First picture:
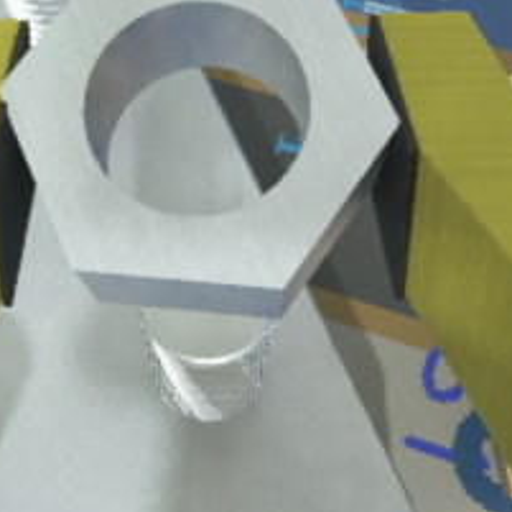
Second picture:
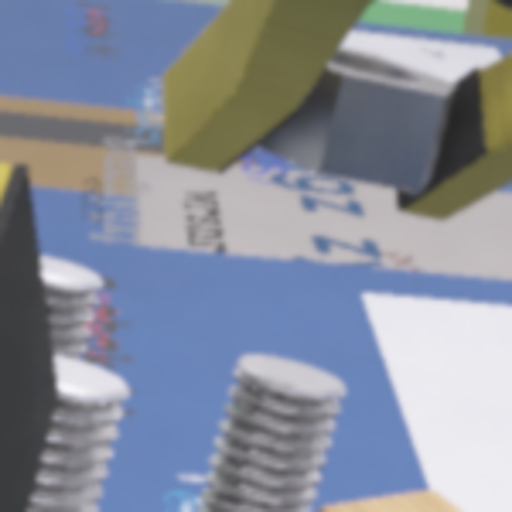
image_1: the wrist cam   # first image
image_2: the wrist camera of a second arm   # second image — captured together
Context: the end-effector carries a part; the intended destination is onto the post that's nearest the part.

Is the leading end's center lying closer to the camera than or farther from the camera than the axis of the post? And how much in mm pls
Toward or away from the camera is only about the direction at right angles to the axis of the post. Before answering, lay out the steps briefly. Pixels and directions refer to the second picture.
The second picture: leading end at [335, 159], post at [292, 371]
The first picture: leading end at [206, 159], post at [207, 291]
Let g be the gap along the axis, d the offset away from the second picture's camera, and s the offset to the right in the second picture
s ≈ -2.5 mm
In the second picture it looks 37.0 mm out along the axis: 0.98 g + 0.2 d = 37.0
In the first picture it looks 13.7 mm out along the axis: 0.24 g + 0.84 d - 0.49 s = 13.7
Solving: g = 36.9 mm, d = 4.3 mm
Answer: Farther, 4.3 mm
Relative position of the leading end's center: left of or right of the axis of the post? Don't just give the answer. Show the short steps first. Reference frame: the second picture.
Leading end at [335, 159], post at [292, 371]
Gap along the axis ≈ 36.9 mm
Pushed straight on, it lands at [279, 363]
Its miss has a component of 14.7 px left
Scale that way ≈ 5.78 px/mm
Offset = 14.7 / 5.78 = 2.5 mm
Answer: Left
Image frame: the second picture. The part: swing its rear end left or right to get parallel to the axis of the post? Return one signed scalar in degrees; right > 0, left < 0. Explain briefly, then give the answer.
Leading end at [335, 159]
10 mm back along its center line: [350, 103]
If it were straight, that would be at [350, 103]
The difference has a component of 0.7 px left
At about 5.9 px/mm, that's 0.7 / 5.9 = 0.1 mm
Its rear end leans asin(0.1 / 10) = 1° that way, so its leading end points right
Answer: 1
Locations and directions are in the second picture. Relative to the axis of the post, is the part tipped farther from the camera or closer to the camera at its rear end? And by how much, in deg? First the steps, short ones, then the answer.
If it were straight, the part would be seen about 85° from end-on
It's seen about 80° from end-on
Its rear end leans 85 - 80 = 5° closer to the camera, so its leading end points farther from the camera
Answer: Closer, 5°
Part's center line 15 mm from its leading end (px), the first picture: [197, 112]
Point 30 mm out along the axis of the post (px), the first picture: [206, 224]
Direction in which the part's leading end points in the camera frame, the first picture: [0.04, 0.30, 0.95]
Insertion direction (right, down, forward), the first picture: [-0.01, 0.36, 0.93]
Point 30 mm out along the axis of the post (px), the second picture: [338, 205]
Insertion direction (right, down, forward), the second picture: [-0.28, 0.94, 0.18]
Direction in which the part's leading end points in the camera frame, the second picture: [-0.27, 0.93, 0.25]
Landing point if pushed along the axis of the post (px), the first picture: [206, 254]
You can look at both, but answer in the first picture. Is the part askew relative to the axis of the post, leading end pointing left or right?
Right
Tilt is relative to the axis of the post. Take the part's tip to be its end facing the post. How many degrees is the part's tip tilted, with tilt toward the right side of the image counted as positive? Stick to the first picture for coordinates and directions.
3°
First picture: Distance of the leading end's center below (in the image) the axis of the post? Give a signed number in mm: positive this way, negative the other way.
-5.0
